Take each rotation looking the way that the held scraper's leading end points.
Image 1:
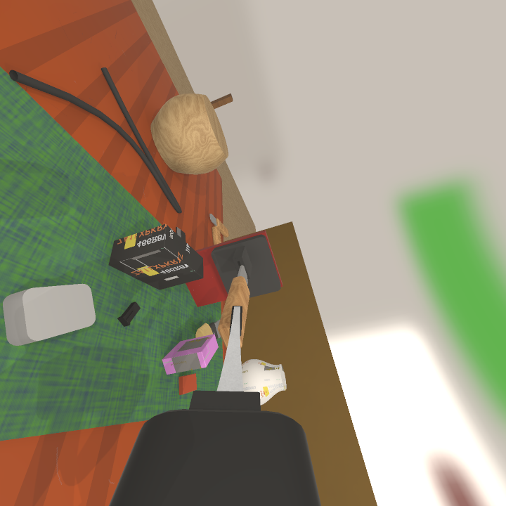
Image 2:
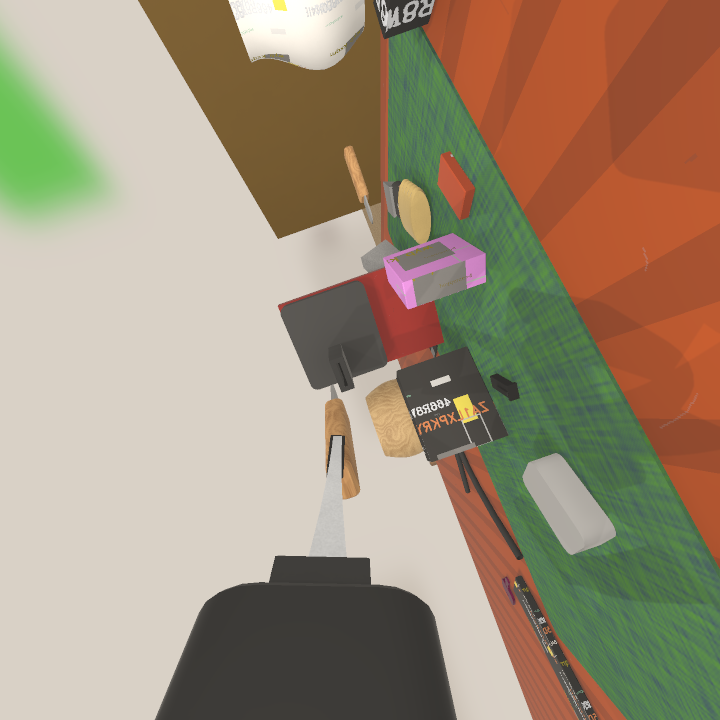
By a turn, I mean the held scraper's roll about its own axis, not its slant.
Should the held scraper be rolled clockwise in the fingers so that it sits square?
yes
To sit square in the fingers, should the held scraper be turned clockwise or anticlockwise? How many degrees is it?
clockwise, 20°
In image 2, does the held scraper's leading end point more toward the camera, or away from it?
away
